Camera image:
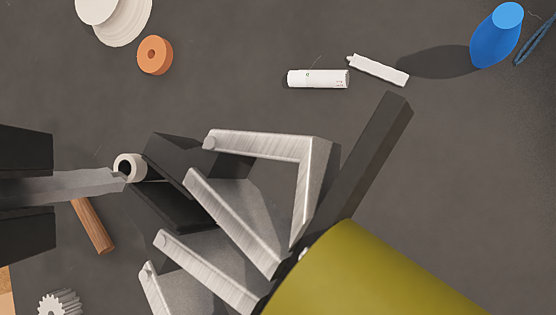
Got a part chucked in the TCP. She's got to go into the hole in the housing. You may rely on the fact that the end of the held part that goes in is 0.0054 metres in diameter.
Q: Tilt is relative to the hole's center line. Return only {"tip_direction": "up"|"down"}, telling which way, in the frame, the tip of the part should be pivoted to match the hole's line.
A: {"tip_direction": "down"}

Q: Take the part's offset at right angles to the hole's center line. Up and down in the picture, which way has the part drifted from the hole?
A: Down
